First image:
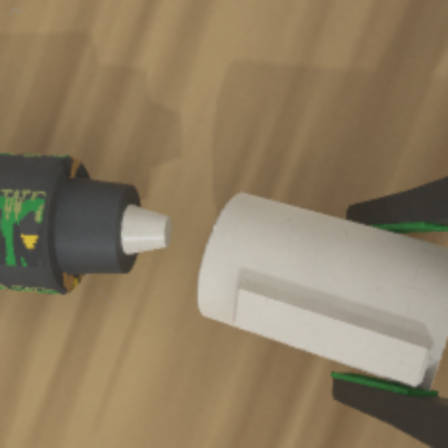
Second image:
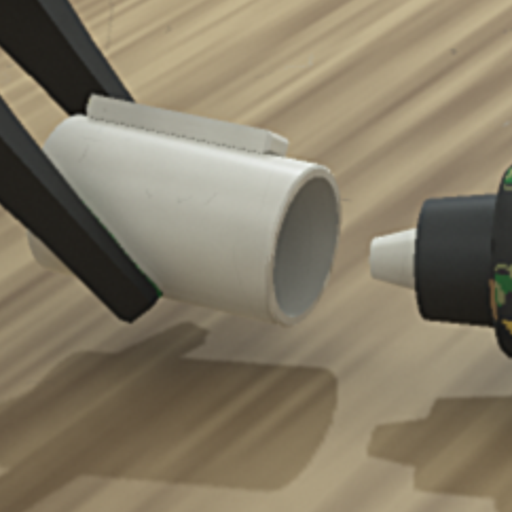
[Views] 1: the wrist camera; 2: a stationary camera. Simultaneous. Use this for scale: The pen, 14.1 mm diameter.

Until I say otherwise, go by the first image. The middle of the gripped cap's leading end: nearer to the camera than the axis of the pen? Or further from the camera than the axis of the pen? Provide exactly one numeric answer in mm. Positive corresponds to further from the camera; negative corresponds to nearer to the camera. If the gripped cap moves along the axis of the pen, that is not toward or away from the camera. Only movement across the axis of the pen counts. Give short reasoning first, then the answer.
The first image: leading end at [223, 254], pen at [168, 231]
The second image: leading end at [306, 247], pen at [374, 258]
Let g be the gap along the axis, d the offset away from the first image's camera, and s the offset downward in the first image
s ≈ 2.6 mm
In the first image it looks 7.7 mm out along the axis: 0.97 g + 0.24 d = 7.7
In the second image it looks -1.1 mm across the axis (down is positive): 0.94 d - 0.34 s = -1.1
Solving: g = 8.0 mm, d = -0.2 mm
Answer: -0.2

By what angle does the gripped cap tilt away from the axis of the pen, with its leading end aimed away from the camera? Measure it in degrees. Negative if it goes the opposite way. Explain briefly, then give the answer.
If it were straight, the gripped cap would be seen about 80° from end-on
It's seen about 73° from end-on
Its rear end leans 80 - 73 = 7° nearer to the camera, so its leading end points further from the camera
Answer: 7

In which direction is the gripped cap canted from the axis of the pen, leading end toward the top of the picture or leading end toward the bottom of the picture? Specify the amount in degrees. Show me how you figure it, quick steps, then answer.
Leading end at [223, 254]
20 mm back along its center line: [371, 299]
If it were straight, that would be at [378, 265]
The difference has a component of 33.9 px toward the bottom of the picture
At about 7.87 px/mm, that's 33.9 / 7.87 = 4.3 mm
Its rear end leans asin(4.3 / 20) = 12° that way, so its leading end points toward the top of the picture
Answer: 12 degrees up
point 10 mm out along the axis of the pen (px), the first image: [239, 236]
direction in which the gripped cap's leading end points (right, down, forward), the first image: [-0.87, -0.29, 0.40]
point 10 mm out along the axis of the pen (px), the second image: [282, 257]
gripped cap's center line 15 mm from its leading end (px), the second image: [183, 219]
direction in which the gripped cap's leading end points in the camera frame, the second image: [0.88, 0.24, -0.42]
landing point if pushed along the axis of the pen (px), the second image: [379, 248]
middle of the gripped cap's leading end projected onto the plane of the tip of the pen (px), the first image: [166, 250]
